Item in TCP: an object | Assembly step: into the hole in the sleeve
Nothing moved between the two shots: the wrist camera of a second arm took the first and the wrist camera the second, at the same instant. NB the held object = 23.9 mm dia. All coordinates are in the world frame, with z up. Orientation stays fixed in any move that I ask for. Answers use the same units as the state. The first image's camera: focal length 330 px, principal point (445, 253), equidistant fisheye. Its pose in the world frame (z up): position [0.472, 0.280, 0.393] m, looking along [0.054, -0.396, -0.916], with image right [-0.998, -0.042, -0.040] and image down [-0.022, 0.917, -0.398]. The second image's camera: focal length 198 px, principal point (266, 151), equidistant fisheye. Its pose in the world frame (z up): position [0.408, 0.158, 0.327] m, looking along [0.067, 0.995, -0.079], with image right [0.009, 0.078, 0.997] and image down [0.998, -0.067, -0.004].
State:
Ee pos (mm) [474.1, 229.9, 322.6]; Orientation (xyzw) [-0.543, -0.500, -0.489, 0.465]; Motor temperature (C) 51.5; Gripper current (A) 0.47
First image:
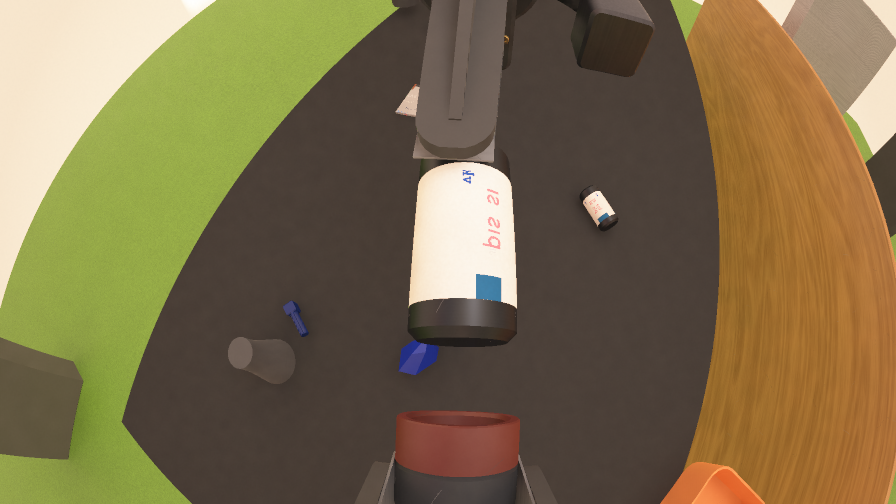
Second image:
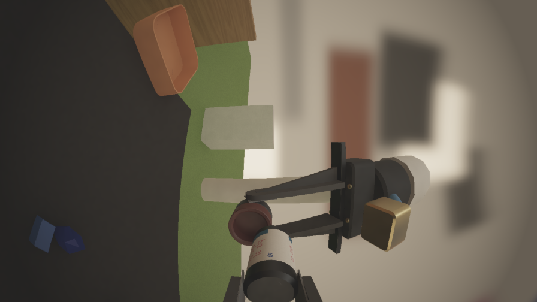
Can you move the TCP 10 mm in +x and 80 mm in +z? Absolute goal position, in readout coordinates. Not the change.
[484.1, 229.9, 402.6]

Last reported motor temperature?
51.5 C

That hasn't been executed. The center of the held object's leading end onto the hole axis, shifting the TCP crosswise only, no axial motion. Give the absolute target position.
[474.3, 229.2, 306.1]
